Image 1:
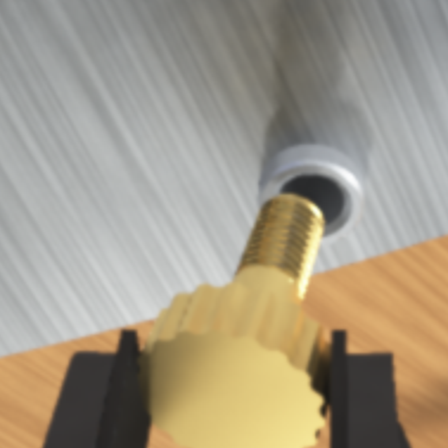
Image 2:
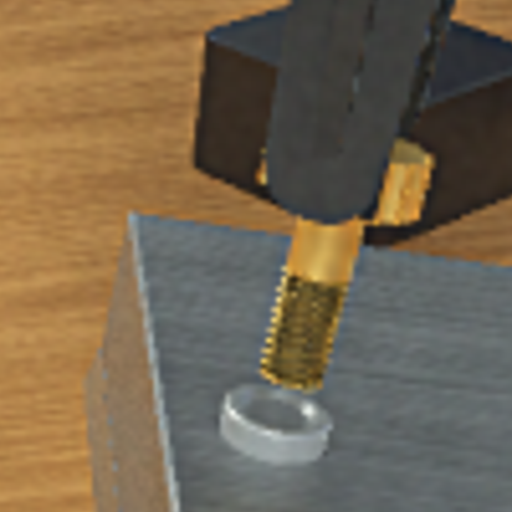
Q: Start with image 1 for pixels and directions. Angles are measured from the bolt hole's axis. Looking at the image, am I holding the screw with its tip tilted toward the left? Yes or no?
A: No

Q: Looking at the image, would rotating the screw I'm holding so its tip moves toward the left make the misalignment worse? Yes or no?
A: No

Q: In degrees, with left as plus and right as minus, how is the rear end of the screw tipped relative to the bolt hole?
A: +10°

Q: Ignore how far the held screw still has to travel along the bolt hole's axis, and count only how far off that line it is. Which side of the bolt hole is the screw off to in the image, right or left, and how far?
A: Left, 2 mm

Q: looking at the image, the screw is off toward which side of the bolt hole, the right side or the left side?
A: the left side

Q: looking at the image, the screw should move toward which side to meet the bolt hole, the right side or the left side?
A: the right side
